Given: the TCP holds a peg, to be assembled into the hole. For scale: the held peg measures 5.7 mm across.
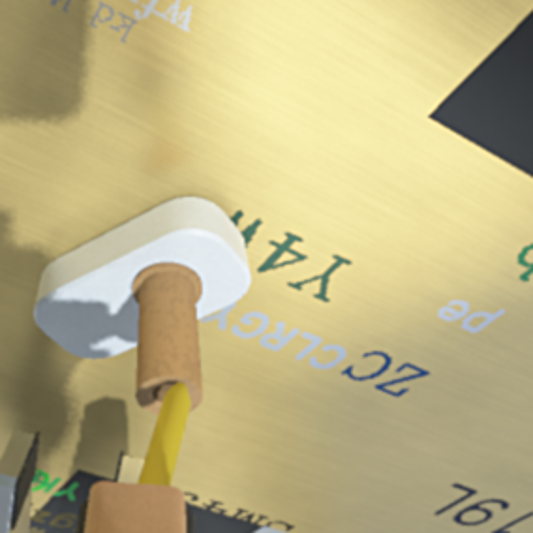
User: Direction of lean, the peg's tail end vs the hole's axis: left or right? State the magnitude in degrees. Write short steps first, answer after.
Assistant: Tip at (181, 387)
10 mm back along its center line: (169, 428)
If it were straight, that would be at (182, 437)
The difference has a component of 13.0 px left
At about 5.17 px/mm, that's 13.0 / 5.17 = 2.5 mm
Its tail end leans asin(2.5 / 10) = 14° that way, so its tip points right
Answer: Left, 14 degrees
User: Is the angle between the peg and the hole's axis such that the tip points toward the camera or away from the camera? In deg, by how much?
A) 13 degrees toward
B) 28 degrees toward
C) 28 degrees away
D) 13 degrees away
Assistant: D
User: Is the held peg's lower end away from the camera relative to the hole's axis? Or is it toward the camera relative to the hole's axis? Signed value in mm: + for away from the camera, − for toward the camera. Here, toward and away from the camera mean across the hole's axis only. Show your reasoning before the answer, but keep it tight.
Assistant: Tip at (181, 387), hole at (169, 396)
Gap along the axis ≈ 0.6 mm
Pushed straight in, it lands at (181, 384)
Its miss has a component of 11.6 px toward the camera
Scale that way ≈ 2.81 px/mm
Offset = 11.6 / 2.81 = 4.1 mm
Answer: -4.1
